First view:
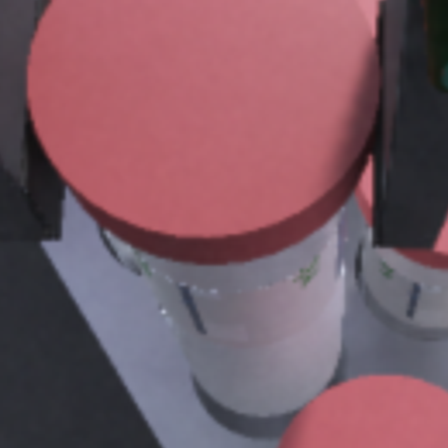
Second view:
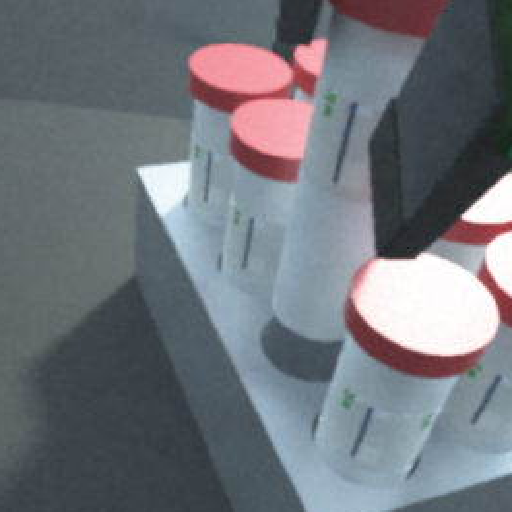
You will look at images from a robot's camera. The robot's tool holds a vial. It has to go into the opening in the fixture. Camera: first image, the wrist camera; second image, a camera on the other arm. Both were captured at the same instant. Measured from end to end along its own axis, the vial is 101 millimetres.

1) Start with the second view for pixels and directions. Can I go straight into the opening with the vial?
Yes. It's lined up and straight, so guide it straight in.
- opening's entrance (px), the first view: x=269, y=363
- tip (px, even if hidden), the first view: x=264, y=342
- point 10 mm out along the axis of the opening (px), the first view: x=266, y=350
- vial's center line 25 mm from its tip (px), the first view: x=256, y=303
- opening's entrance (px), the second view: x=308, y=344
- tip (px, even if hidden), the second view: x=318, y=309
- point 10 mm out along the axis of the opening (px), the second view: x=314, y=322
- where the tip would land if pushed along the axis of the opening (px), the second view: x=308, y=344
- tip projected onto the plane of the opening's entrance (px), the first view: x=269, y=363
